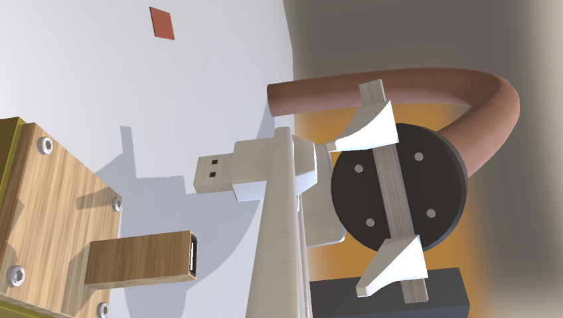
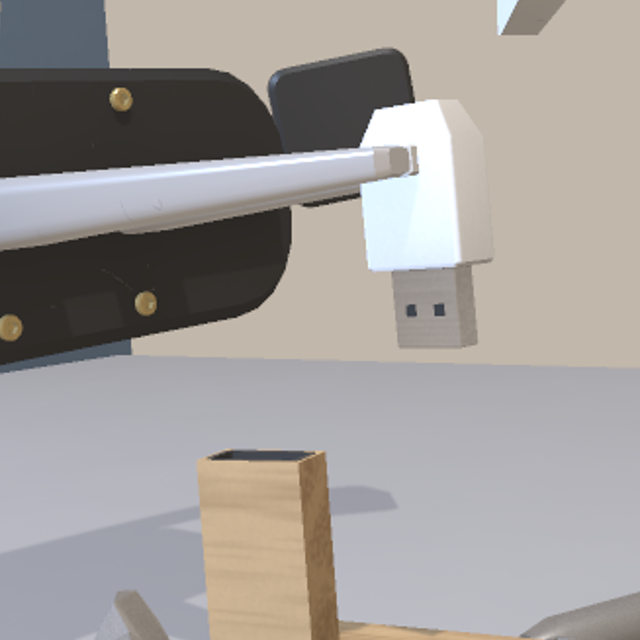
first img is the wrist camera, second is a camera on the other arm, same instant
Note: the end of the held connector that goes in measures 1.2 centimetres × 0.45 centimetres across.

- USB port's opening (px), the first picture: (193, 255)
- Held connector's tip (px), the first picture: (197, 175)
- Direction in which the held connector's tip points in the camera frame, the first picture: [-0.98, 0.11, 0.13]
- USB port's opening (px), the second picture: (260, 455)
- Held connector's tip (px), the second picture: (437, 346)
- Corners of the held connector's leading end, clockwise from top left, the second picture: (397, 348), (415, 344), (479, 344), (461, 348)
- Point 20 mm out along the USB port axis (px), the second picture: (249, 309)
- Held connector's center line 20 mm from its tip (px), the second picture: (425, 214)
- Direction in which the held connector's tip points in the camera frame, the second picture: [0.09, 1.00, 0.02]
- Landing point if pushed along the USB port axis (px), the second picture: (443, 419)
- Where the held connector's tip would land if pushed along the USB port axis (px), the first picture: (163, 179)

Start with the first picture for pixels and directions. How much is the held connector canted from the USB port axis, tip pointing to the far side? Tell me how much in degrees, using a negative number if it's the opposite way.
0

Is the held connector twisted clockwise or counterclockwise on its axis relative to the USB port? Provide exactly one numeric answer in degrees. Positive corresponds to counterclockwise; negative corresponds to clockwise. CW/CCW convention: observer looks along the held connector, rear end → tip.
-16

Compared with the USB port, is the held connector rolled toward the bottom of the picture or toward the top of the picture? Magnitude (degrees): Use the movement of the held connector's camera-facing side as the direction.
Up, 16°

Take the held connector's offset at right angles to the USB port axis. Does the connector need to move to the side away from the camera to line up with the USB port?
Yes
